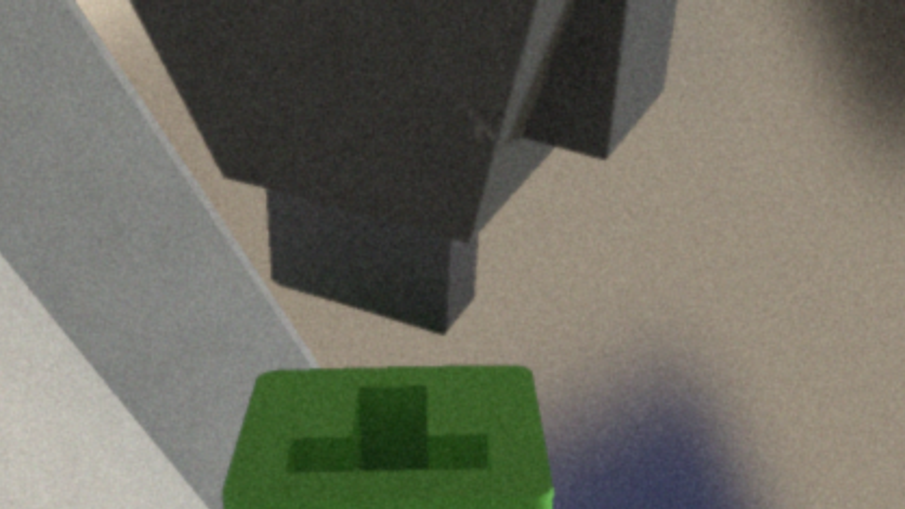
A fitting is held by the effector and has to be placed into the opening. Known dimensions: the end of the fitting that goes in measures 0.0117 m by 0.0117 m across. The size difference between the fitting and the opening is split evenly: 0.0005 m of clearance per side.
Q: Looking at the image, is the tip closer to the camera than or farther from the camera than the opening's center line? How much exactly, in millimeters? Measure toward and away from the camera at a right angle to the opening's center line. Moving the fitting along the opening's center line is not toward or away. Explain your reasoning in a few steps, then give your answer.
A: Tip at (401, 263), opening at (390, 425)
Gap along the axis ≈ 10.7 mm
Pushed straight in, it lands at (406, 417)
Its miss has a component of 7.3 px farther from the camera
Scale that way ≈ 6.58 px/mm
Offset = 7.3 / 6.58 = 1.1 mm
Answer: Farther, 1.1 mm
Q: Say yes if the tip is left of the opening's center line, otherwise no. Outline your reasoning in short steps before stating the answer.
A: Tip at (401, 263), opening at (390, 425)
Gap along the axis ≈ 10.7 mm
Pushed straight in, it lands at (406, 417)
Its miss has a component of 16.3 px right
Scale that way ≈ 15.32 px/mm
Offset = 16.3 / 15.32 = 1.1 mm
Answer: No
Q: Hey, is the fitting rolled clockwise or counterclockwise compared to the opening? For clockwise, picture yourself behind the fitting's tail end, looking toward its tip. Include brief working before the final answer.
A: Across its tip, its midline runs from (323, 241) to (483, 287)
Matched to the opening, that would run from (312, 262) to (490, 266)
So it's rolled about 26° clockwise
Answer: Clockwise
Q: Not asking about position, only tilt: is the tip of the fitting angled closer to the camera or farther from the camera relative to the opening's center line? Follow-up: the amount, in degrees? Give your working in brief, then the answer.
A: If it were straight, the fitting would be seen about 72° from end-on
It's seen about 56° from end-on
Its tail end leans 72 - 56 = 16° closer to the camera, so its tip points farther from the camera
Answer: Farther, 16°
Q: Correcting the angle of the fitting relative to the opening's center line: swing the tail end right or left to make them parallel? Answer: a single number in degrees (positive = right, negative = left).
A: -2
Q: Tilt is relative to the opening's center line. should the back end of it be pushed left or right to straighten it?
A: left
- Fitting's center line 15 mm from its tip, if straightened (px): (393, 24)
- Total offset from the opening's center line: 1.5 mm
